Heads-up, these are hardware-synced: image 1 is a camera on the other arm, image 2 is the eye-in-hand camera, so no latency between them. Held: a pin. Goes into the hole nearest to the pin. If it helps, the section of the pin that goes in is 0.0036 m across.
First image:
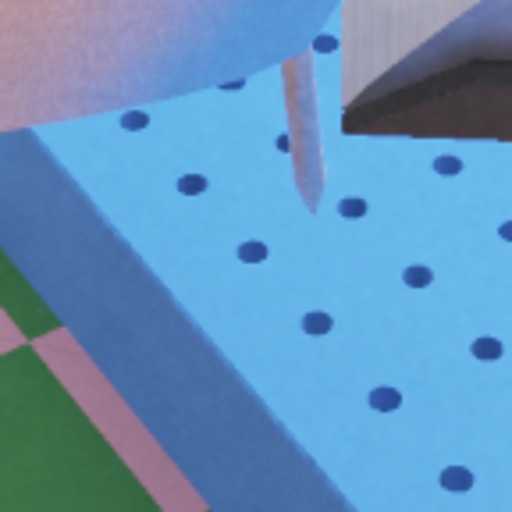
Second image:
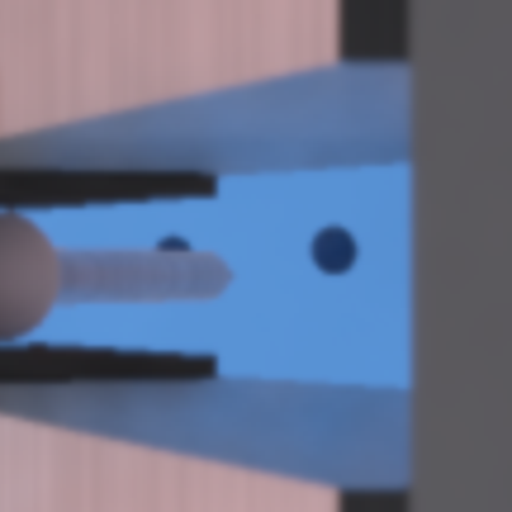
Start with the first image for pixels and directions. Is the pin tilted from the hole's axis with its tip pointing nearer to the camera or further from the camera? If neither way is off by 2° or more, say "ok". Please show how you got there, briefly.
Tip at (313, 213)
20 mm back along its center line: (300, 93)
If it were straight, that would be at (310, 78)
The difference has a component of 13.9 px nearer to the camera
At about 5.99 px/mm, that's 13.9 / 5.99 = 2.3 mm
Its rear end leans asin(2.3 / 20) = 7° that way, so its tip points further from the camera
So: Further
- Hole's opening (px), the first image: (316, 323)
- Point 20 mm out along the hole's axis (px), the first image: (313, 200)
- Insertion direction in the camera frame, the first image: [-0.04, 0.67, 0.74]
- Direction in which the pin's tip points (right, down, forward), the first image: [0.00, 0.58, 0.82]
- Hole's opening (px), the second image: (333, 250)
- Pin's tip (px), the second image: (232, 276)
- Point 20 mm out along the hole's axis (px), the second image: (218, 268)
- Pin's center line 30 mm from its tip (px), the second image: (58, 276)
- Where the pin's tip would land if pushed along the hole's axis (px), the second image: (330, 260)
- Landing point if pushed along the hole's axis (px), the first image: (315, 318)
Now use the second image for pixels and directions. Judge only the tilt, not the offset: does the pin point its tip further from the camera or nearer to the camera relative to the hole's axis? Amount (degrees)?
Further, 7°
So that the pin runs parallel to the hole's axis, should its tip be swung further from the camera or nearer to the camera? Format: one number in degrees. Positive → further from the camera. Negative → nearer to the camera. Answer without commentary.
-7
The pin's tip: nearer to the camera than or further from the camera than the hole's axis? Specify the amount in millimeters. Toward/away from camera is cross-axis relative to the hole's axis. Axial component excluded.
Further, 0.4 mm
